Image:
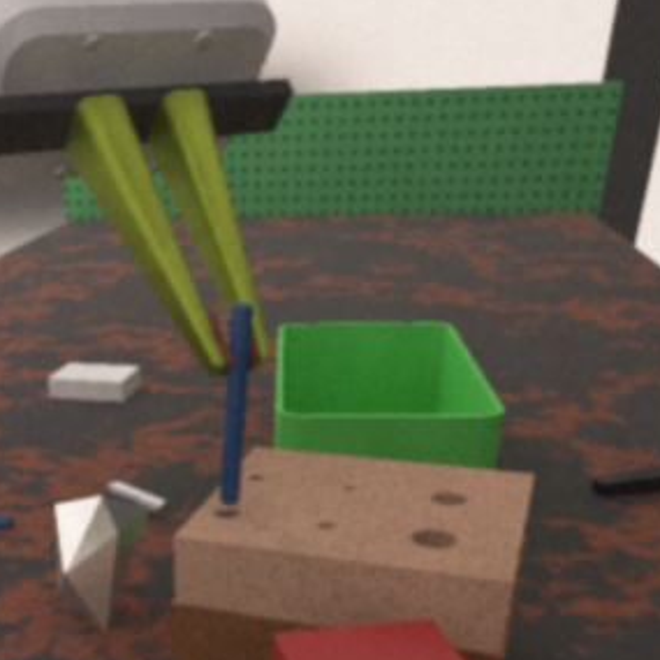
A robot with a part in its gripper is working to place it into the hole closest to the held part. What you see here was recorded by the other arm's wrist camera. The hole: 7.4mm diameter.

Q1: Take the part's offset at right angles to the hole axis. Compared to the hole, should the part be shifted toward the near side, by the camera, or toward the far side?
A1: Toward the near side, 3.3 mm.
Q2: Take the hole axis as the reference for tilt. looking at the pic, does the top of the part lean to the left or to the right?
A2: right
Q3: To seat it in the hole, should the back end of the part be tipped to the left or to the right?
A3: left
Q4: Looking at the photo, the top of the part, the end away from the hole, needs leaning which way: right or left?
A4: left
